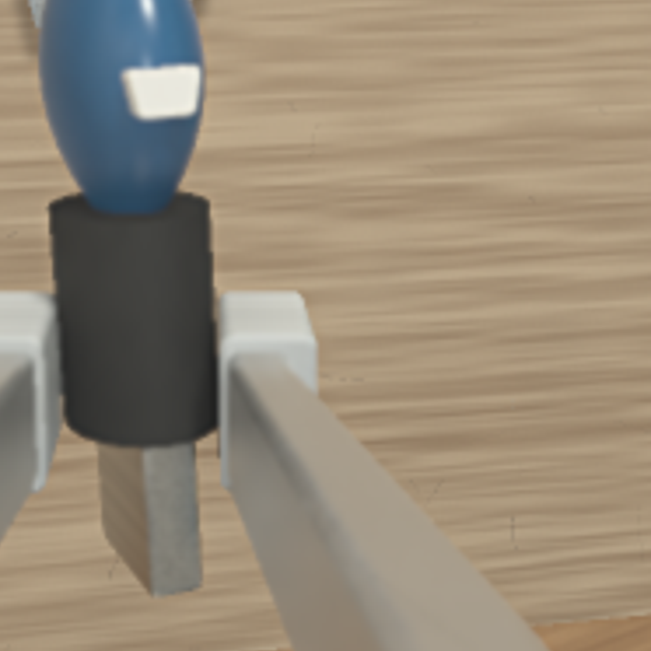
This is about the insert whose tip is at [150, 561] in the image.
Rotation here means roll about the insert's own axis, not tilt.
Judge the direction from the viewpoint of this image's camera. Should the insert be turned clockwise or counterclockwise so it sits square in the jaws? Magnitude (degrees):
19.6 degrees clockwise
